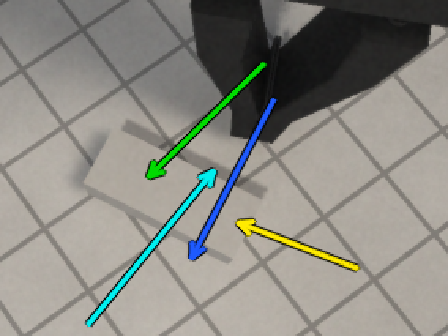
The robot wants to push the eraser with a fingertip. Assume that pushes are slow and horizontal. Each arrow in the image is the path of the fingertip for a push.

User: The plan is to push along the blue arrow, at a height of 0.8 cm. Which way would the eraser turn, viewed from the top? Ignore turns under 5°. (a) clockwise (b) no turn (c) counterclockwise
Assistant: a
